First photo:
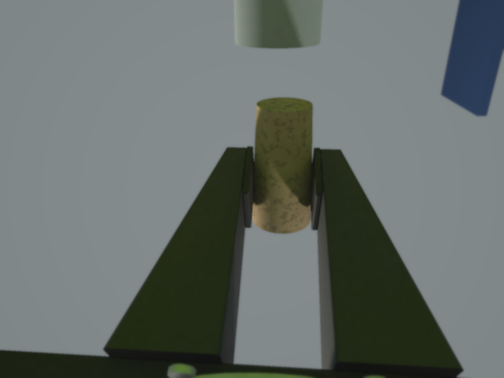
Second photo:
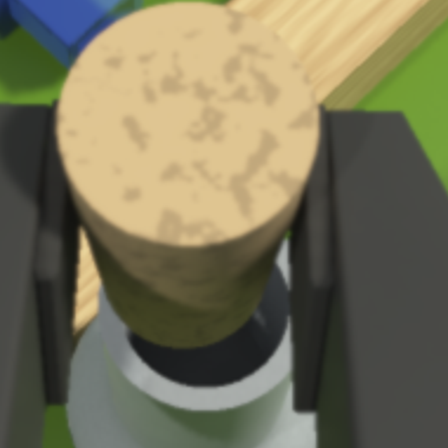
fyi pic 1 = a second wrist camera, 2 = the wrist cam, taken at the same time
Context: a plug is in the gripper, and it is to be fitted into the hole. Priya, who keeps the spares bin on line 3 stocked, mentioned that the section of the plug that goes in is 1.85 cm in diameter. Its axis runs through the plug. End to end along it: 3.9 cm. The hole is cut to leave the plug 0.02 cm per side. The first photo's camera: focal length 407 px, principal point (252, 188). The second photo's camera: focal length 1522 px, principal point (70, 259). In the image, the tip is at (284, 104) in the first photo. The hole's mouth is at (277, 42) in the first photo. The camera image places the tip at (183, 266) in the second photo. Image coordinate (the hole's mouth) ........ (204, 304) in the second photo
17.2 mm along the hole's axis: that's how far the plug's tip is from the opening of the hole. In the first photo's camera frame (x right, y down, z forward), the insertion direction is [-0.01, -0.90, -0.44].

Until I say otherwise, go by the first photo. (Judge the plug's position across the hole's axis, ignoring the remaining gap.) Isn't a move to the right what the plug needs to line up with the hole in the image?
No
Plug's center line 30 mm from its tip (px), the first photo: (282, 193)
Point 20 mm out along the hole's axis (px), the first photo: (276, 112)
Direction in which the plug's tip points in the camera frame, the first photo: [-0.01, -0.90, -0.44]
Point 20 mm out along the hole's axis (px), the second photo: (208, 252)
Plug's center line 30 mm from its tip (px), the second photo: (186, 163)
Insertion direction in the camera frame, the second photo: [0.06, 0.28, 0.96]
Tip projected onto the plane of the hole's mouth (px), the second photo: (182, 310)
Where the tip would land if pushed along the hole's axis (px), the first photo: (286, 43)
